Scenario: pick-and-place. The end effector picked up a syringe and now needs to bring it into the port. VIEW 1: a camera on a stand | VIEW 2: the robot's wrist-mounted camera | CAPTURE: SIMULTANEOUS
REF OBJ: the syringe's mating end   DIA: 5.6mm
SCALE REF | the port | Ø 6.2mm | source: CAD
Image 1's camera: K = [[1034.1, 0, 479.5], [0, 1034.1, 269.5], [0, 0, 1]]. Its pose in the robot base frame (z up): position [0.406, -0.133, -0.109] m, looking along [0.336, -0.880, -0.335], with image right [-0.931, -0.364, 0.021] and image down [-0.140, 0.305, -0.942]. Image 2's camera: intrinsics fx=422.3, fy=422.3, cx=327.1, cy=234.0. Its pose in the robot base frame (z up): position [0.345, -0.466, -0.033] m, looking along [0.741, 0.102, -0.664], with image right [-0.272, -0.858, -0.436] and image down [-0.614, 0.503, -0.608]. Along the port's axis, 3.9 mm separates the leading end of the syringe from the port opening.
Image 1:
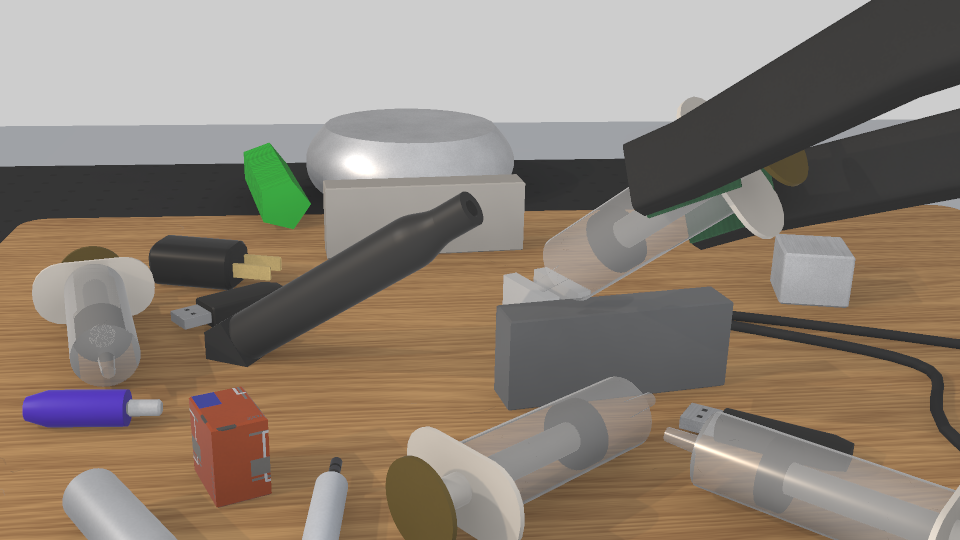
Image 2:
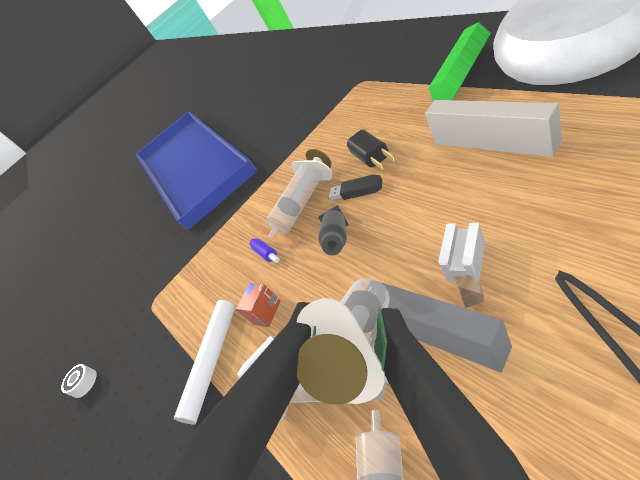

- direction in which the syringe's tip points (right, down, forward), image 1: [-0.62, 0.42, 0.66]
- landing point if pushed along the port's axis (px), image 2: (372, 288)

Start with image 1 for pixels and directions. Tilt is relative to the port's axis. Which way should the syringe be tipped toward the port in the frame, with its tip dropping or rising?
rising

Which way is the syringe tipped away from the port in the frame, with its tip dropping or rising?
dropping
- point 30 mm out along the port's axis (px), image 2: (331, 256)

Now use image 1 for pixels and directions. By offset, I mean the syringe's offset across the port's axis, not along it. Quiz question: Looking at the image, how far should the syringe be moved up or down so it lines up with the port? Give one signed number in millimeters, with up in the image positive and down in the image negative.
+34.0 mm

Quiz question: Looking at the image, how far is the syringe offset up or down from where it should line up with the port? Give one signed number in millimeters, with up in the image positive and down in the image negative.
-34.0 mm
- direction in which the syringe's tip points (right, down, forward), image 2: [0.26, -0.18, 0.95]
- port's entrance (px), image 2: (332, 245)
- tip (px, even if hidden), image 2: (372, 289)
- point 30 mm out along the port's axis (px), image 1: (545, 166)

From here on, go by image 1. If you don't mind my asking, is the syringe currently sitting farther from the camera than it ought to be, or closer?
farther

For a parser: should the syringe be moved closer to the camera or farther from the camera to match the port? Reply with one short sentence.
It should be moved closer to the camera.
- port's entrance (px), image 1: (471, 208)

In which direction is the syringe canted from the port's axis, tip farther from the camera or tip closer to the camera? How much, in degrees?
13 degrees farther

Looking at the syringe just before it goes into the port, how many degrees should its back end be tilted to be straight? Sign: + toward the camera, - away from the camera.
-13°
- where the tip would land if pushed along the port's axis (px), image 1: (532, 290)
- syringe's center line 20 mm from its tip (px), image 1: (582, 260)
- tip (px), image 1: (541, 286)

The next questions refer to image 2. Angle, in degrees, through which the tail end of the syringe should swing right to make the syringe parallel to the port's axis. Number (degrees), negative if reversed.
+14

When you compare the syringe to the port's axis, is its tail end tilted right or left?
left
